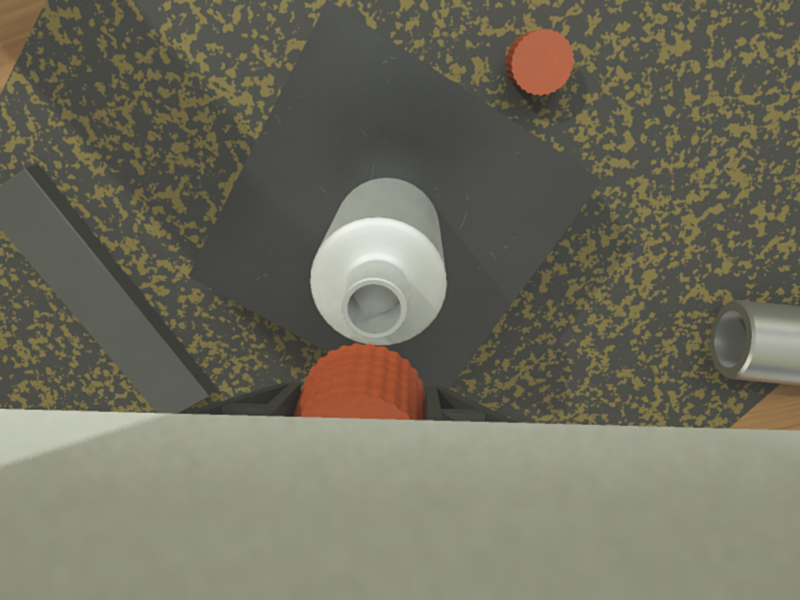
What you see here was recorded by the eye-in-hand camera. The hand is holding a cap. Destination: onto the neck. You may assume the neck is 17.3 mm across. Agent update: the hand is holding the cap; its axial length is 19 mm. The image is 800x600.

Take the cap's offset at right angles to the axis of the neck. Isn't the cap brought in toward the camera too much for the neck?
No
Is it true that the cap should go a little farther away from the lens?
No
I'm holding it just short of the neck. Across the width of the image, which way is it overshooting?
To the right.
